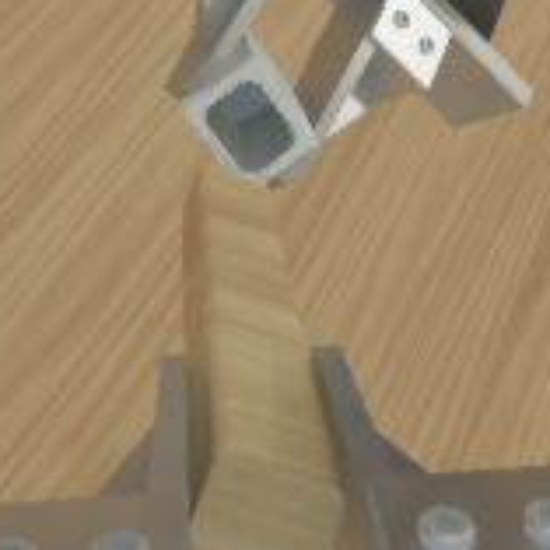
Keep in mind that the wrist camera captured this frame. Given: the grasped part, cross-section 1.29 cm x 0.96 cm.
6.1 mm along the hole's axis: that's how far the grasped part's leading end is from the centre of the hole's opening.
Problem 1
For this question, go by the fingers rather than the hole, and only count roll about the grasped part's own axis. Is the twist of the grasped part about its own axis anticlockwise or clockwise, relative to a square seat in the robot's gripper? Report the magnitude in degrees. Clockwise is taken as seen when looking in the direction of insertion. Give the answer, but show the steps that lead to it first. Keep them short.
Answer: Across its tip, its midline runs from (189, 189) to (260, 214)
Square in the fingers, that would run from (186, 203) to (262, 199)
So it's rolled about 22° clockwise
So: 22 degrees clockwise
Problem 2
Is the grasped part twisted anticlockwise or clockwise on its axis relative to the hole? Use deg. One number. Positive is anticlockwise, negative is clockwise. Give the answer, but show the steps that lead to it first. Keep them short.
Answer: Across its tip, its midline runs from (189, 189) to (260, 214)
Matched to the hole, that would run from (201, 172) to (247, 231)
So it's rolled about 33° anticlockwise
So: 33
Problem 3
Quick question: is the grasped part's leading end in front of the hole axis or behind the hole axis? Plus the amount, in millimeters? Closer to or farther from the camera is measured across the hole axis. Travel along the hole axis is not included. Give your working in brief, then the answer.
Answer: Tip at (224, 201), hole at (250, 128)
Gap along the axis ≈ 6.1 mm
Pushed straight in, it lands at (223, 190)
Its miss has a component of 55.3 px away from the viewer
Scale that way ≈ 5.64 px/mm
Offset = 55.3 / 5.64 = 9.8 mm
So: 9.8 mm behind
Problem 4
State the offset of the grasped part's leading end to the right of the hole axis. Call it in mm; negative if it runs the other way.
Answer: -6.7
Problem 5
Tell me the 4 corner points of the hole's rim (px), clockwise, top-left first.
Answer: (199, 114), (251, 75), (301, 141), (249, 180)
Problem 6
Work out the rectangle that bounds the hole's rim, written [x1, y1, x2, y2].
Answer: [199, 75, 301, 180]
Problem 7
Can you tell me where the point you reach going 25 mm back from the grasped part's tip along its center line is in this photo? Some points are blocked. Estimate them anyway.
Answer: (232, 259)
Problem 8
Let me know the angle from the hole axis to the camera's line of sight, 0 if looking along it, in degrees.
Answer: 16
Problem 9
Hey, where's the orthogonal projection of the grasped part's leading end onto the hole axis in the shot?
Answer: (252, 137)
